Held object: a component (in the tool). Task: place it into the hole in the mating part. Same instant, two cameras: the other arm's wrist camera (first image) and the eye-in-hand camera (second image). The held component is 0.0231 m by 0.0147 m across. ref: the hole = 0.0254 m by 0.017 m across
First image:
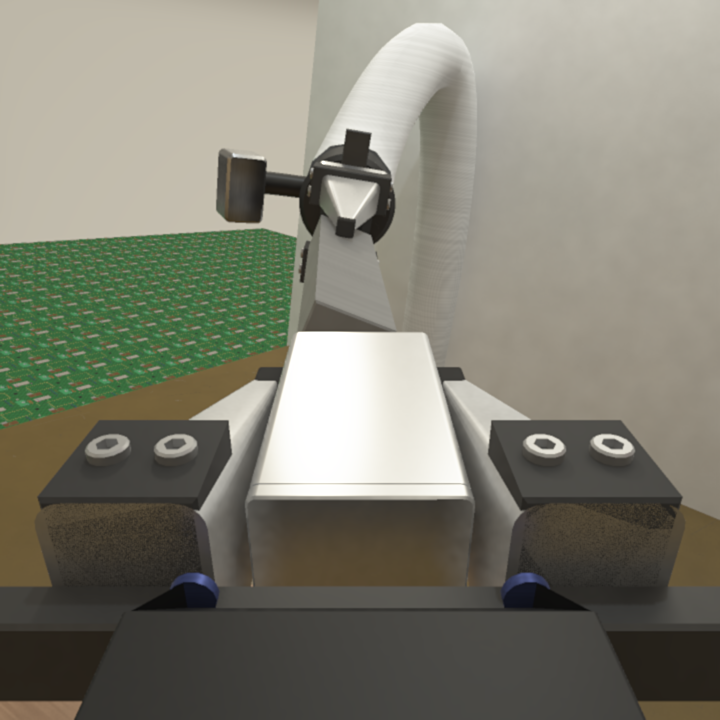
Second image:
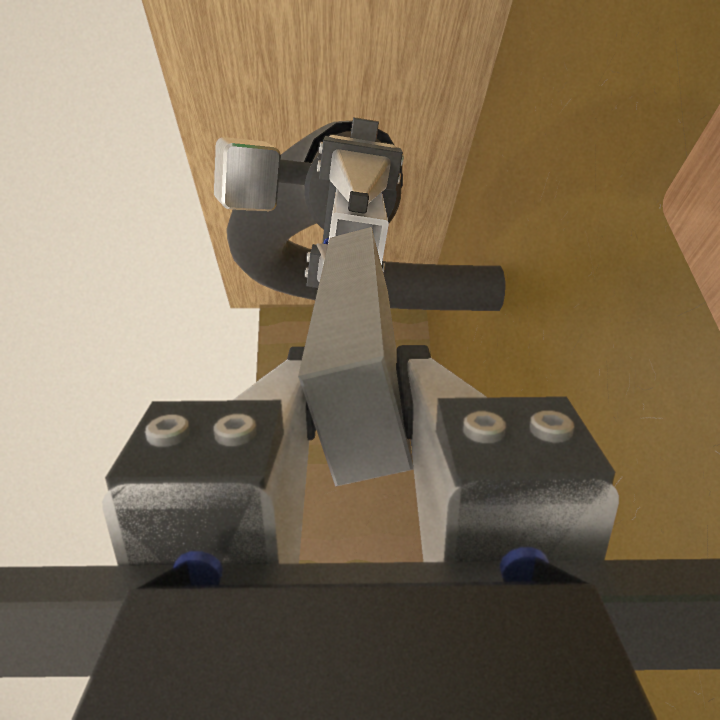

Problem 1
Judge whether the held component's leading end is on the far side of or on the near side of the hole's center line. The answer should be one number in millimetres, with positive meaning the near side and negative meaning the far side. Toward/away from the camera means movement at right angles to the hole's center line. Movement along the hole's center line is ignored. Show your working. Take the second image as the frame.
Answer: The second image: tip at [359, 264], hole at [355, 254]
The first image: tip at [345, 340], hole at [359, 376]
Let g be the gap along the axis, d the offset away from the second image's camera, and s the offset to the right in the second image
s ≈ 1.5 mm
In the second image it looks 3.2 mm out along the axis: 0.28 g + 0.96 d - 0.01 s = 3.2
In the first image it looks 9.6 mm out along the axis: 0.44 g - 0.14 d - 0.89 s = 9.6
Solving: g = 23.7 mm, d = -3.6 mm
Final answer: 3.6

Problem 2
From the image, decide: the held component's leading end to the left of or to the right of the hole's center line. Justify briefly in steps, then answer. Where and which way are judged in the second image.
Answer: Tip at [359, 264], hole at [355, 254]
Gap along the axis ≈ 23.8 mm
Pushed straight in, it lands at [358, 245]
Its miss has a component of 3.9 px right
Scale that way ≈ 2.59 px/mm
Offset = 3.9 / 2.59 = 1.5 mm
Final answer: right

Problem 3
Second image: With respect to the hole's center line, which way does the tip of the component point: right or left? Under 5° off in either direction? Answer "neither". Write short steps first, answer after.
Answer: Tip at [359, 264]
50 mm back along its center line: [358, 311]
If it were straight, that would be at [360, 319]
The difference has a component of 1.2 px left
At about 3.72 px/mm, that's 1.2 / 3.72 = 0.3 mm
Its tail end leans asin(0.3 / 50) = 0° that way
Final answer: neither

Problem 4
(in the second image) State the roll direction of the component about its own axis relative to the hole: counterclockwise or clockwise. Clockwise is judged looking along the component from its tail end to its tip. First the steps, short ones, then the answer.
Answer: Across its tip, its midline runs from [340, 269] to [378, 259]
Matched to the hole, that would run from [339, 261] to [378, 267]
So it's rolled about 23° counterclockwise
Final answer: counterclockwise

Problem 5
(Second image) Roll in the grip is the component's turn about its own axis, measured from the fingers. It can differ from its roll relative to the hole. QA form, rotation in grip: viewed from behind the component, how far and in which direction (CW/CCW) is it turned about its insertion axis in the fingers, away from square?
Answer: 14° CCW
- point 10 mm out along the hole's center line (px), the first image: [359, 358]
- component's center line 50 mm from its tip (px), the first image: [342, 282]
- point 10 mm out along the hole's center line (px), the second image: [355, 262]
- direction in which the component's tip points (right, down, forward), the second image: [0.00, -0.40, 0.91]
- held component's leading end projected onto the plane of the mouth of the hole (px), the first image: [343, 380]
